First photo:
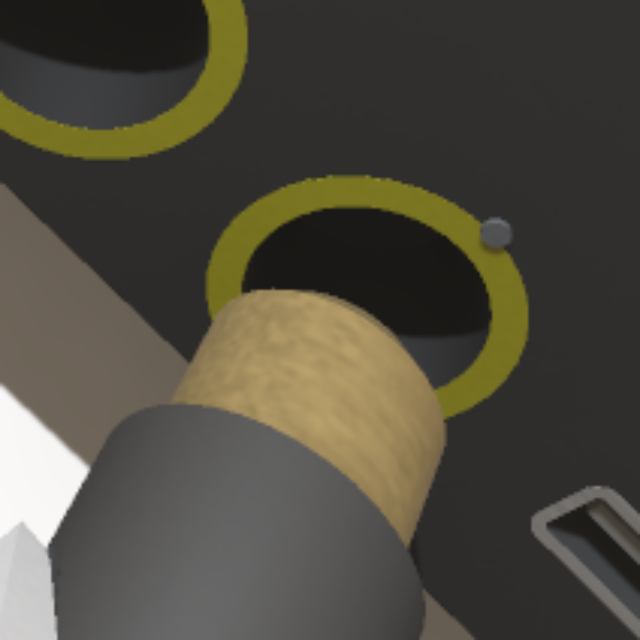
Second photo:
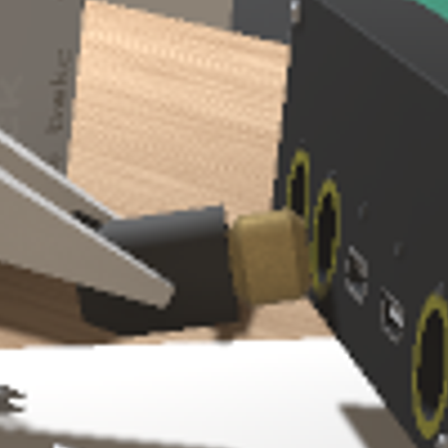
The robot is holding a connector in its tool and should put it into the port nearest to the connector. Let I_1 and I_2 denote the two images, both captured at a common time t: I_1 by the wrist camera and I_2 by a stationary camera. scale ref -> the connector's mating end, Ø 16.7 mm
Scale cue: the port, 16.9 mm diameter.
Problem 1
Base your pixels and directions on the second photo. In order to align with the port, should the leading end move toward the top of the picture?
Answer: yes

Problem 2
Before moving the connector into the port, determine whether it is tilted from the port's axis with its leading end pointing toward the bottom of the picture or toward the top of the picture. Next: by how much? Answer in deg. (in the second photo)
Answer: up, 12°

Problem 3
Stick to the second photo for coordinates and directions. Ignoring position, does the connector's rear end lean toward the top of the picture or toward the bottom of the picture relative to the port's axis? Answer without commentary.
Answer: down

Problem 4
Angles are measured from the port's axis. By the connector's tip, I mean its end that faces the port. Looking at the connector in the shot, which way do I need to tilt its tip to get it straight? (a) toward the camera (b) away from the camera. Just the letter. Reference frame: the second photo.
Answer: b

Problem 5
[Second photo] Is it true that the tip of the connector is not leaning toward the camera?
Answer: No

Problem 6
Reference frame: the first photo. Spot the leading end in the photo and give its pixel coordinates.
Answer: x=336, y=360

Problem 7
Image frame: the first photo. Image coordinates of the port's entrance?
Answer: x=365, y=305

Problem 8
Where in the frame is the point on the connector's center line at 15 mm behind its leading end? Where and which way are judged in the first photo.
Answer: x=249, y=557

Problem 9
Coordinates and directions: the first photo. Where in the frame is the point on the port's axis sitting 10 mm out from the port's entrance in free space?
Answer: x=357, y=429

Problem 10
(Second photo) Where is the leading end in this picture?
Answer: x=308, y=252

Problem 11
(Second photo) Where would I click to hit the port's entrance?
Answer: x=325, y=237

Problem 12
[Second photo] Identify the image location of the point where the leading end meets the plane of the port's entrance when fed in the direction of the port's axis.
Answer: x=323, y=253

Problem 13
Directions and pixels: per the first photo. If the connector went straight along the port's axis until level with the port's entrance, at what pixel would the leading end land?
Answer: x=339, y=327
